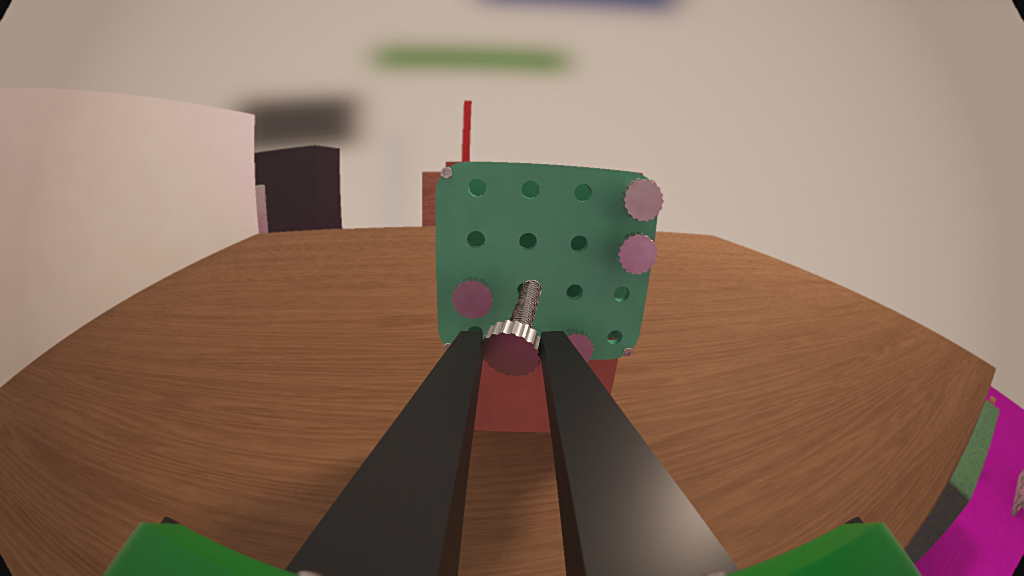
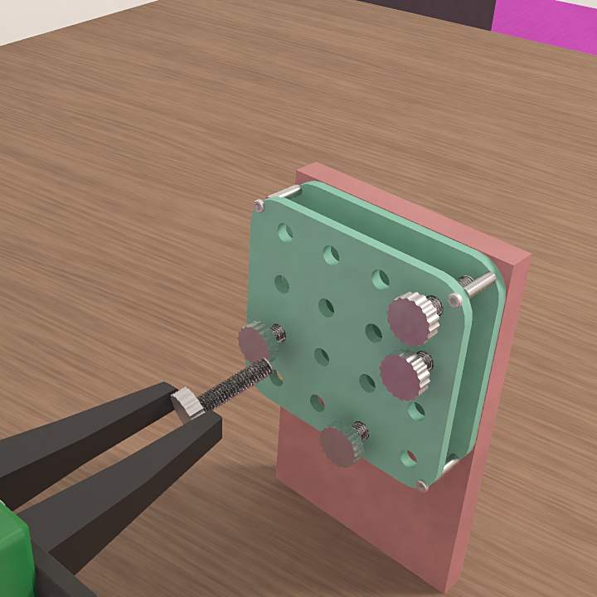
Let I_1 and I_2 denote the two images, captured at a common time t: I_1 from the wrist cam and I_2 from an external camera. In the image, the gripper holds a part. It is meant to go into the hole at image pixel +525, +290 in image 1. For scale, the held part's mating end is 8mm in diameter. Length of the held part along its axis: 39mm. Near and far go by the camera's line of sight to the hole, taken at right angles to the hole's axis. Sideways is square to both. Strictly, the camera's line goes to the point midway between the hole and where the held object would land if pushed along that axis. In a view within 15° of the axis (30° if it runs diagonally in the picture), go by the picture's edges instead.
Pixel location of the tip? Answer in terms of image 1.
x=532, y=287
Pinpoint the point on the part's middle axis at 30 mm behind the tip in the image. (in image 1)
x=516, y=336
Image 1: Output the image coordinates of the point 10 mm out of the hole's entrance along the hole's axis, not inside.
x=526, y=297
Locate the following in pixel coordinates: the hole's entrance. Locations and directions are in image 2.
x=321, y=357
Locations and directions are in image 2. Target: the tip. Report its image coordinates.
x=268, y=365
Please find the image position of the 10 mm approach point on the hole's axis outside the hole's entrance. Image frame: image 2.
x=305, y=366
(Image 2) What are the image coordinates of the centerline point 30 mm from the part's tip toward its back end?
x=204, y=404
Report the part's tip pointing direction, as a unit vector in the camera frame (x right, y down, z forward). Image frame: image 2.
[0.80, -0.47, 0.36]
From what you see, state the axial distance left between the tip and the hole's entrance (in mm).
34.7 mm
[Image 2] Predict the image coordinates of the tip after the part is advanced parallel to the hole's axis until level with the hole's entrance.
x=325, y=331
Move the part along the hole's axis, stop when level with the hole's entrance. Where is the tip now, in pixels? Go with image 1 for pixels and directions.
x=528, y=264
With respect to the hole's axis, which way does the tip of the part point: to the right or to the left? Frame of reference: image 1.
right
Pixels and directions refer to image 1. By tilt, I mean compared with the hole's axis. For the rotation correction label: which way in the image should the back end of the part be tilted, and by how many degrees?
Right, 14.9°
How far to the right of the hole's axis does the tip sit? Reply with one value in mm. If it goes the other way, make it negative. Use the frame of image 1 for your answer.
3.2
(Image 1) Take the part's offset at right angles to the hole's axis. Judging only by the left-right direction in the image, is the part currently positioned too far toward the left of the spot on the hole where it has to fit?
No
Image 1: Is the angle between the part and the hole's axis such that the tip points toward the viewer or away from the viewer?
toward
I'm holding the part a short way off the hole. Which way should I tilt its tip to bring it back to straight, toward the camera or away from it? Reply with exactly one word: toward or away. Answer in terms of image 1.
away
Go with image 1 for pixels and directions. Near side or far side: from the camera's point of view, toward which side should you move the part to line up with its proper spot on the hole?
Far side
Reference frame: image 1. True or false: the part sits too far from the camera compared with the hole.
False
